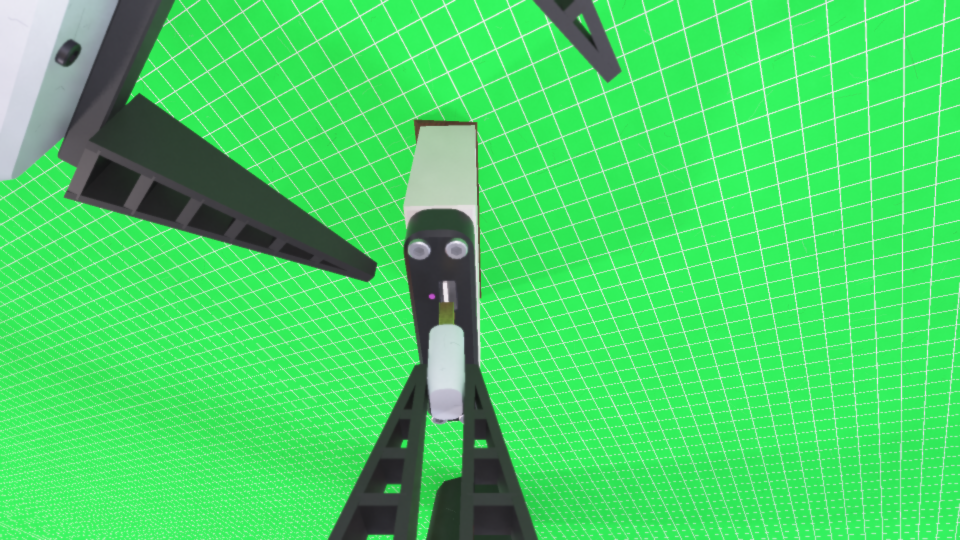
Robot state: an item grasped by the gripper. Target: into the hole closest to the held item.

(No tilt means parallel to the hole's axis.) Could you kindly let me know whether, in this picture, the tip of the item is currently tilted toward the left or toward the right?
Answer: The tip is tilted toward the left.
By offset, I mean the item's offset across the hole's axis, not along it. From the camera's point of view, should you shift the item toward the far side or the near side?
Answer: The near side
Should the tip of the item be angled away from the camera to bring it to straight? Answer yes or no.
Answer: no
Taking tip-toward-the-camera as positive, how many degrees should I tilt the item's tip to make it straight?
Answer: 3 degrees
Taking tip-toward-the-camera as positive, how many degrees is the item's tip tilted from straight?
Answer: -3 degrees
